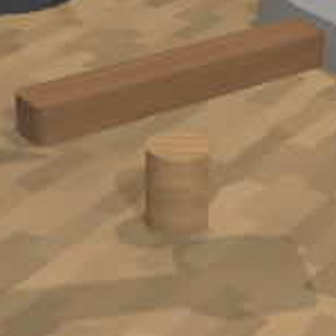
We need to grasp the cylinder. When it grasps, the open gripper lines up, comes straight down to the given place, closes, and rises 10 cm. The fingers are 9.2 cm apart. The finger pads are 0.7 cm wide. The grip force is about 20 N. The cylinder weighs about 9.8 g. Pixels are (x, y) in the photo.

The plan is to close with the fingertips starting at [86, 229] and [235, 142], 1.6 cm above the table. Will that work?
Yes
